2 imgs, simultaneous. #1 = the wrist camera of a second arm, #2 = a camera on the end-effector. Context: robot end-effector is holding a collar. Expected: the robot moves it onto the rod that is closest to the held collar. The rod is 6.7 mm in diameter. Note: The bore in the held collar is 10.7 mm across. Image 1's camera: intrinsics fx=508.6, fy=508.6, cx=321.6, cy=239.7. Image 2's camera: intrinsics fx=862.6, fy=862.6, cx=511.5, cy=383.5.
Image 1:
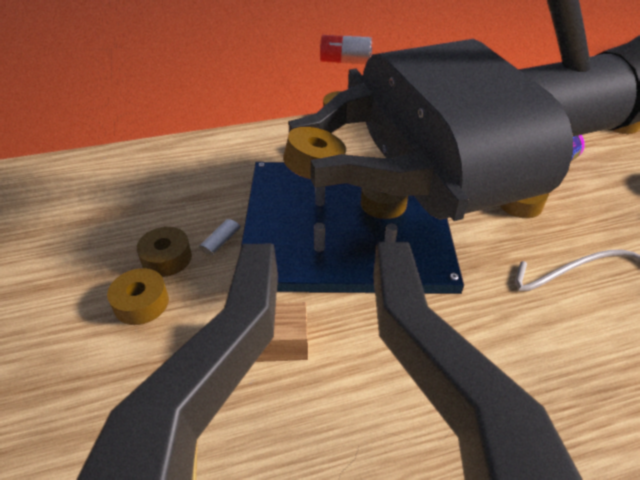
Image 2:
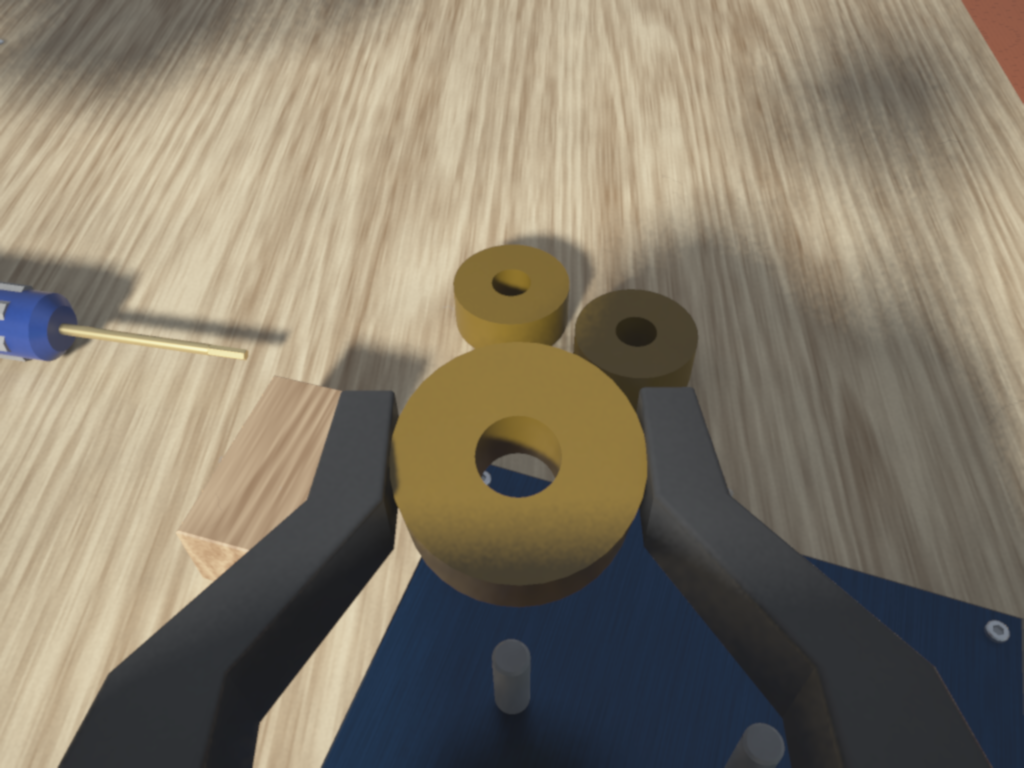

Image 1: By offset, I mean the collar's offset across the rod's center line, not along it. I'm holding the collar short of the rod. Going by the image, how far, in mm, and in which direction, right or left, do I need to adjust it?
4 mm, right

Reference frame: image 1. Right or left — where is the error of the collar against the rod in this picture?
Left

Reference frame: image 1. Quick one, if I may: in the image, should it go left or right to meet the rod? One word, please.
right

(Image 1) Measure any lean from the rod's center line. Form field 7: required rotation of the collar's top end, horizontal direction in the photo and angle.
Left, 14°

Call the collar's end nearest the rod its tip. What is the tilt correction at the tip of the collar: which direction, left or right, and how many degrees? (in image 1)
Right, 14°

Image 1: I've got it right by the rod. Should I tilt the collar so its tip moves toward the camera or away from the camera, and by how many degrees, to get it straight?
Tip away from the camera, 5°

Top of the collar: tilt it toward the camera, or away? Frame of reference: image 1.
Toward

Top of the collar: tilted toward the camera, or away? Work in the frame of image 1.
Away
